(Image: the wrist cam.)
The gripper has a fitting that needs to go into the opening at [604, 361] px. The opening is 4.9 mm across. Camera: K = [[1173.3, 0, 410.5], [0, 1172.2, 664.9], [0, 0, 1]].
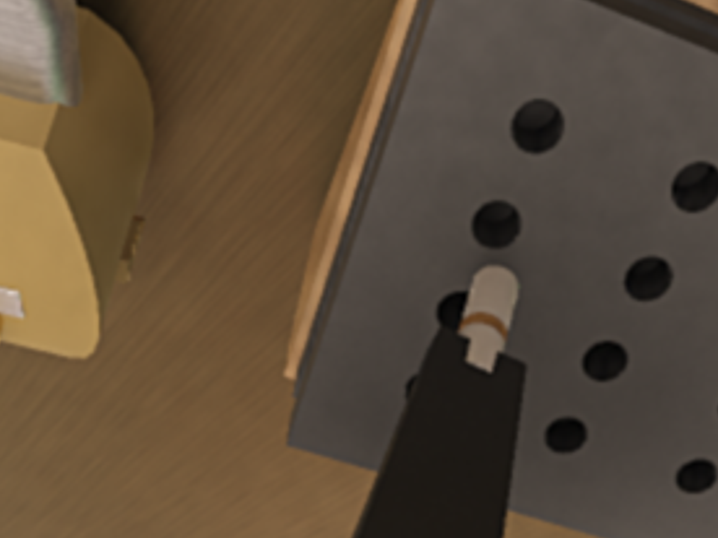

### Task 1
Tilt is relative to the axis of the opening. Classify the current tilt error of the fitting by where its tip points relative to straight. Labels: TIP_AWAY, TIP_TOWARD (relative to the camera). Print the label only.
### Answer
TIP_TOWARD
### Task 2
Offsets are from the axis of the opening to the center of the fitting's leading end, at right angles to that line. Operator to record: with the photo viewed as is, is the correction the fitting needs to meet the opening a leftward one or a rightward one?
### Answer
Rightward
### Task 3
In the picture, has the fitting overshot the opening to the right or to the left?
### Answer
It has overshot to the left.
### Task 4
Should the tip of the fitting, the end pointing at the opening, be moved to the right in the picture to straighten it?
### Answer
No
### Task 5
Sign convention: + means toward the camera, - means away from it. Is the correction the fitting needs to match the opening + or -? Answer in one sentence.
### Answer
The correction is -.
